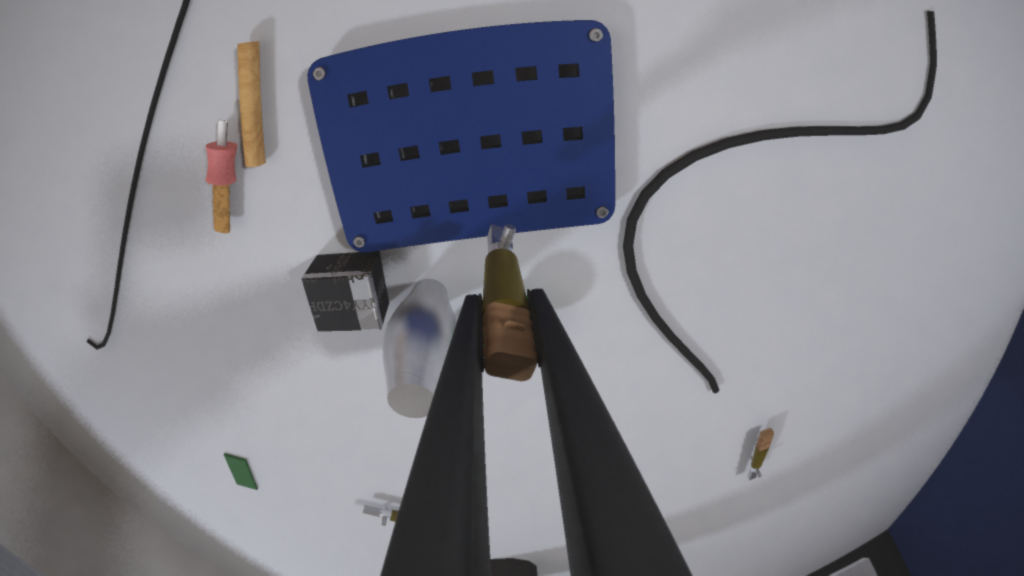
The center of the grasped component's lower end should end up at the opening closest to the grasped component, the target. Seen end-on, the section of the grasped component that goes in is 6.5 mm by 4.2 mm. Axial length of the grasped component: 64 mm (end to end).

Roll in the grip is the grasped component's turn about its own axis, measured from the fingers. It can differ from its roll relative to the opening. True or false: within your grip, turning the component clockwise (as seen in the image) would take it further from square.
True

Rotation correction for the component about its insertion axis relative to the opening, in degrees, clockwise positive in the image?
-23

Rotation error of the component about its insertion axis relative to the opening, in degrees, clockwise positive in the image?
+23

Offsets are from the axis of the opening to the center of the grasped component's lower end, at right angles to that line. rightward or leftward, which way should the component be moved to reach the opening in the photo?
rightward

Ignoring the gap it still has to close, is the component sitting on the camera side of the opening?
No
